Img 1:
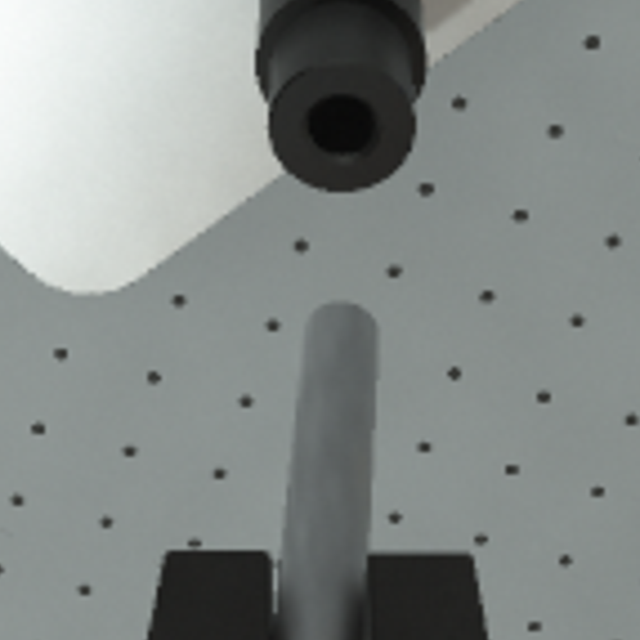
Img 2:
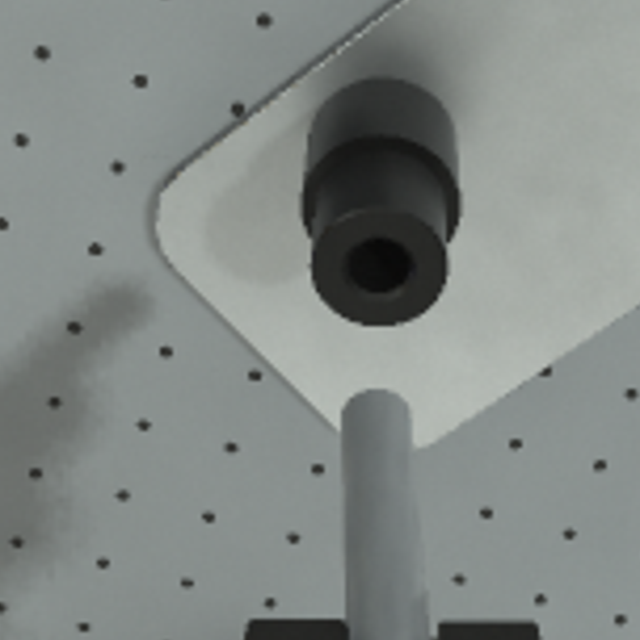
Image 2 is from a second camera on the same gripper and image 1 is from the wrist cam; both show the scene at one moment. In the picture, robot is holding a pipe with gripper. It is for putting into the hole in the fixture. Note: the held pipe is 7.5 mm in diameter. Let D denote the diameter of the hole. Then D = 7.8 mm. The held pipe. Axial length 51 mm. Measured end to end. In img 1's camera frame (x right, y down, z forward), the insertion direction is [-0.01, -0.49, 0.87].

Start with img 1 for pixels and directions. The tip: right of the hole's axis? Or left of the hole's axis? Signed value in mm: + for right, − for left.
-0.2
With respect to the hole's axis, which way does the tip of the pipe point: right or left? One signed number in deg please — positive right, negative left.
3
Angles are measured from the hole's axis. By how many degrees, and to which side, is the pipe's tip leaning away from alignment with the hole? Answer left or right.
3 degrees, right
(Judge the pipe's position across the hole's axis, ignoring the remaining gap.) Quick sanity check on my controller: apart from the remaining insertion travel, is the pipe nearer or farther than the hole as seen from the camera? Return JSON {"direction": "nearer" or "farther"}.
{"direction": "farther"}
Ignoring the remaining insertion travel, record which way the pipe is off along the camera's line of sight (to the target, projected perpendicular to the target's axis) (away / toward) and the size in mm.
Away, 3.0 mm
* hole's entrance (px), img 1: (341, 129)
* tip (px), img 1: (341, 333)
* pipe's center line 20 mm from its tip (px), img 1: (332, 454)
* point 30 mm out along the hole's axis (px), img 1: (342, 262)
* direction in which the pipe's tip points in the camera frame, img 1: [0.03, -0.49, 0.87]
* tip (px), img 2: (376, 418)
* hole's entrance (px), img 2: (379, 269)
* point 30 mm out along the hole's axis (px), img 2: (375, 397)
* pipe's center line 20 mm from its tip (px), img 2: (382, 531)
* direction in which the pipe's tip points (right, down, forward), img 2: [-0.05, -0.49, 0.87]
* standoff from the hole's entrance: 38.8 mm
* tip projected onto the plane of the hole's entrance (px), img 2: (380, 248)
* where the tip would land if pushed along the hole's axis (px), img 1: (340, 151)
